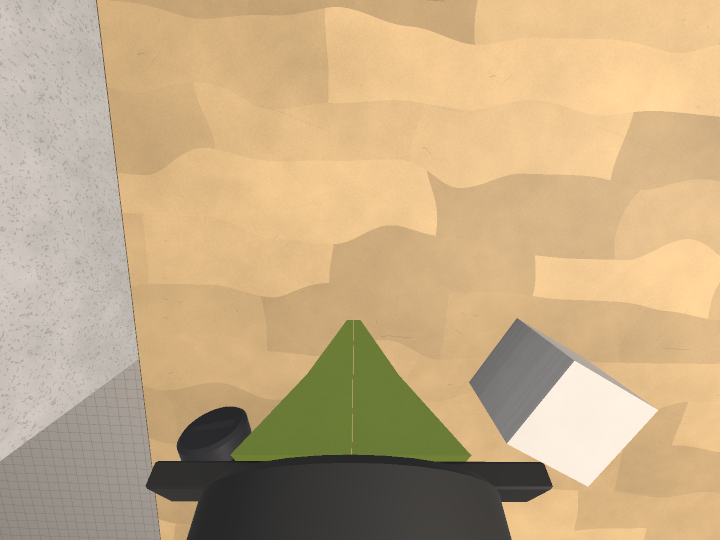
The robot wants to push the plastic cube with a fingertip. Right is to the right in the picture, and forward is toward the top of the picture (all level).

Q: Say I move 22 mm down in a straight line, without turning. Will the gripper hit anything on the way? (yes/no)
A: no
